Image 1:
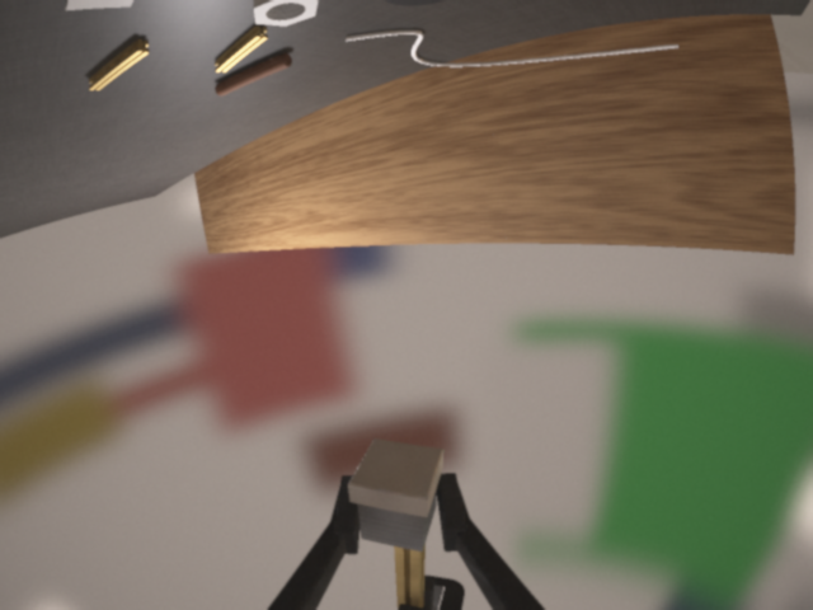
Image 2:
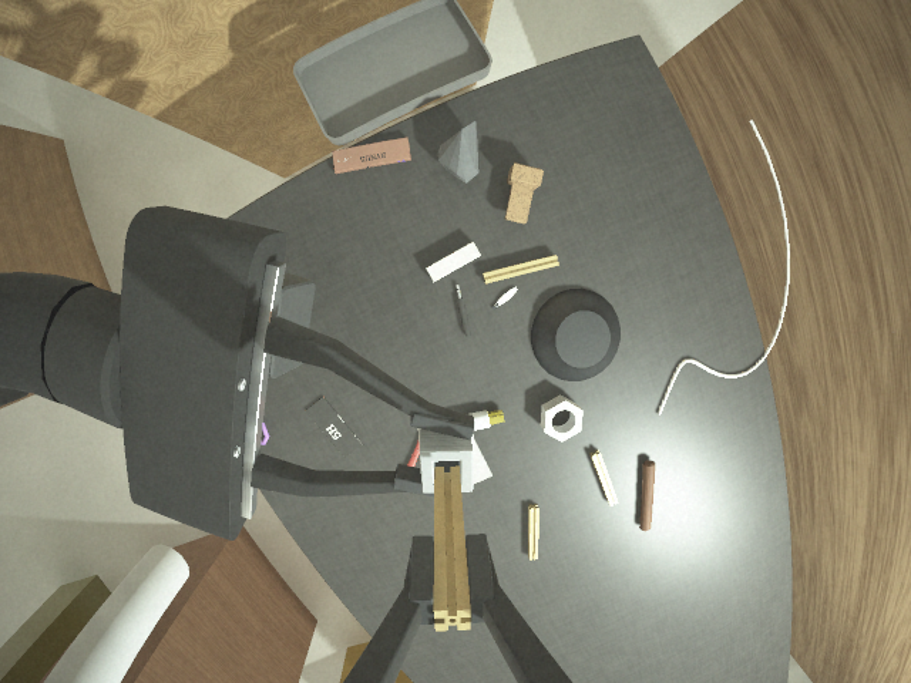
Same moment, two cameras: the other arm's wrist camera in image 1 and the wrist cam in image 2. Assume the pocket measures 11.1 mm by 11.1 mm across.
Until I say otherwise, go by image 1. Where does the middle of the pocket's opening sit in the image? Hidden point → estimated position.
[400, 524]
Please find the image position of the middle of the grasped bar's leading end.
[410, 539]
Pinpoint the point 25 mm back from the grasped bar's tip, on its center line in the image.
[410, 573]
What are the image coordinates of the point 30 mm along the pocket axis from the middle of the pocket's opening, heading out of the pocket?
[401, 567]
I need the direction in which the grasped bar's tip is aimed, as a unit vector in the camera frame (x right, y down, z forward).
[-0.01, -0.95, -0.32]
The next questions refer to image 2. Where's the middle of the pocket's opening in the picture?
[446, 472]
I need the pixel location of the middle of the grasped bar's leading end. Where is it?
[447, 476]
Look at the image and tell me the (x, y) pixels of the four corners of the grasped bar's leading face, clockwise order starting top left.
[434, 466], [459, 466], [459, 485], [435, 486]
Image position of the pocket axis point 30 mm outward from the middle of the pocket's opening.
[448, 517]
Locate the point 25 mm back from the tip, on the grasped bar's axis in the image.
[448, 515]
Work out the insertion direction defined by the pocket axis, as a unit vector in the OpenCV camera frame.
[-0.03, -0.31, 0.95]
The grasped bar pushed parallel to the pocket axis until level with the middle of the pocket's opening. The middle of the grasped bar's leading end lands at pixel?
[447, 465]
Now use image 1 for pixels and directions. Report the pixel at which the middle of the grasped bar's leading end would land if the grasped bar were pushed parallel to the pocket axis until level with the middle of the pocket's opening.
[410, 525]
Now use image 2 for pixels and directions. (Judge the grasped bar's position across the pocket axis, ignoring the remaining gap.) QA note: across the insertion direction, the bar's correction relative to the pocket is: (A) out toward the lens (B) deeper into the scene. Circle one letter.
B
